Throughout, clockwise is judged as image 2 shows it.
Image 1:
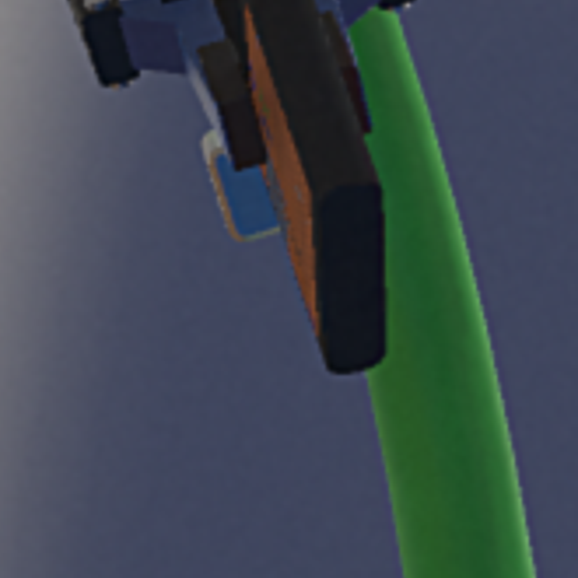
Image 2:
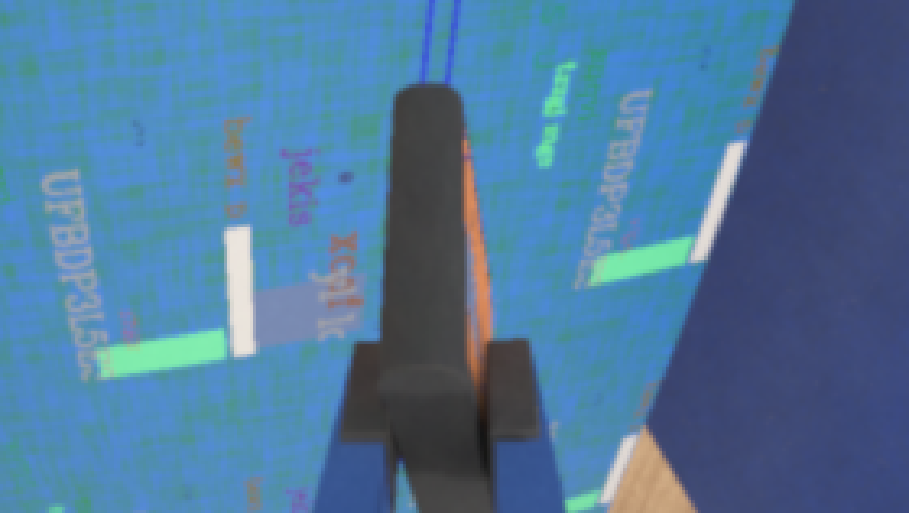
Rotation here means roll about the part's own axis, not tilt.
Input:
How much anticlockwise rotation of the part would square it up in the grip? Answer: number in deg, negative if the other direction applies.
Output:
-6
